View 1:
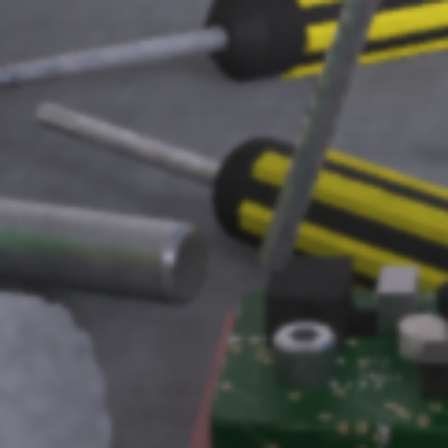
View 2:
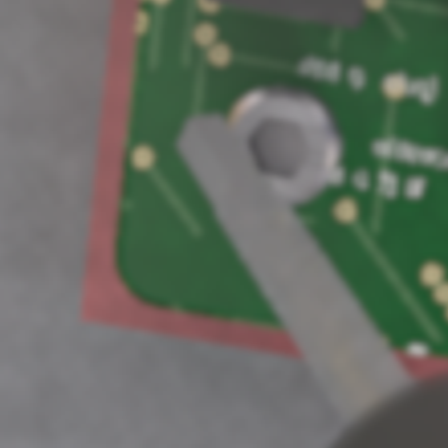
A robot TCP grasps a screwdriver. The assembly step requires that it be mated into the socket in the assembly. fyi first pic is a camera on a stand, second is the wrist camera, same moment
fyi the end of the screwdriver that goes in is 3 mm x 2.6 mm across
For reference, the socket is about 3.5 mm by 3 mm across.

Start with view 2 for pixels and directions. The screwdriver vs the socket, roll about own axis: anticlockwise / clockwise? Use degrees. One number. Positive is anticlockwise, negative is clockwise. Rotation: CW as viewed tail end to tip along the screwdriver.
13

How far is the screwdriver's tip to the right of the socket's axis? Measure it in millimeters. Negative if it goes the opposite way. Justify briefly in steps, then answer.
Tip at (206, 141), socket at (279, 148)
Gap along the axis ≈ 7.4 mm
Pushed straight in, it lands at (222, 131)
Its miss has a component of 55.3 px to the left
Scale that way ≈ 19.14 px/mm
Offset = 55.3 / 19.14 = 2.9 mm
=> -2.9

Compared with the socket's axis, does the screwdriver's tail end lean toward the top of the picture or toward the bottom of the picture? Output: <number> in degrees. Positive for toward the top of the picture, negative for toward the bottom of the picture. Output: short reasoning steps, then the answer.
Tip at (206, 141)
30 mm back along its center line: (344, 350)
If it were straight, that would be at (119, 197)
The difference has a component of 160.1 px toward the bottom of the picture
At about 25.52 px/mm, that's 160.1 / 25.52 = 6.3 mm
Its tail end leans asin(6.3 / 30) = 12° that way, so its tip points toward the top of the picture
=> -12

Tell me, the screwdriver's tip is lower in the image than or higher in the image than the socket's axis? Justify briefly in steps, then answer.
Tip at (206, 141), socket at (279, 148)
Gap along the axis ≈ 7.4 mm
Pushed straight in, it lands at (222, 131)
Its miss has a component of 17.1 px toward the top of the picture
Scale that way ≈ 19.88 px/mm
Offset = 17.1 / 19.88 = 0.9 mm
=> higher
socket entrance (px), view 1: (304, 335)
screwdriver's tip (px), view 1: (271, 263)
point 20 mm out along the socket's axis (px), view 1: (299, 144)
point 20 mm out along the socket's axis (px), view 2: (239, 181)
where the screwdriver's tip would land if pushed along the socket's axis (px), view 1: (274, 332)

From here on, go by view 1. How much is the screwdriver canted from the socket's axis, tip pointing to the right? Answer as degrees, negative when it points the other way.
-17

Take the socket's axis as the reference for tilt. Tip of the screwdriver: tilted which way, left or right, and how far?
17° to the left
